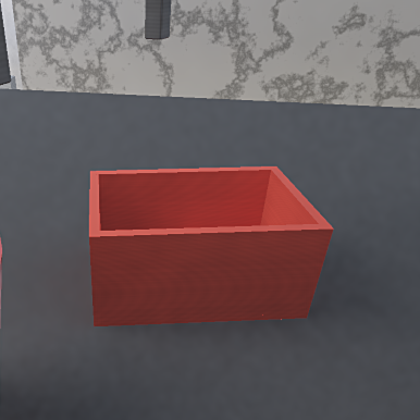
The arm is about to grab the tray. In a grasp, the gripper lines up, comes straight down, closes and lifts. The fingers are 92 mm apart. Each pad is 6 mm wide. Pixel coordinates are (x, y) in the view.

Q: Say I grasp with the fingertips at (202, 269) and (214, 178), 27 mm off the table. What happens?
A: A finger hits the tray on the way in.
